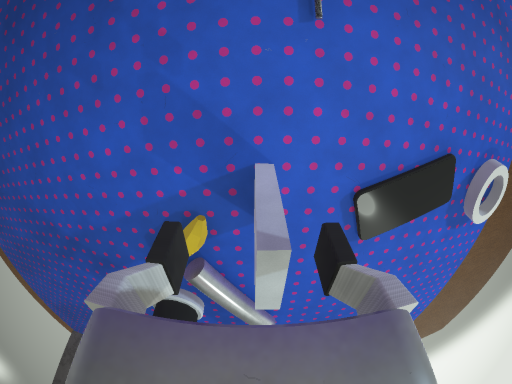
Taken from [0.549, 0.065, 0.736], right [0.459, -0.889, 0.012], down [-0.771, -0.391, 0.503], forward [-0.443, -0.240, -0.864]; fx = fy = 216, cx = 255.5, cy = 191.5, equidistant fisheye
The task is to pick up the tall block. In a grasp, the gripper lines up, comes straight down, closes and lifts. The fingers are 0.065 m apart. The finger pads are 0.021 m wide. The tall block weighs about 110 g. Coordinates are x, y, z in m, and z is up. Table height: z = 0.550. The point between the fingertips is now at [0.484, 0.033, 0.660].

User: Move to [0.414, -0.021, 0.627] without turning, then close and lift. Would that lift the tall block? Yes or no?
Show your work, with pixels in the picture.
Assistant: Open fingertips: [233, 287] and [307, 285]
Their height above the table: 0.077 m
Way in: clear.
Between the pads: nothing. They close 0.010 m to the side of it.
Answer: No
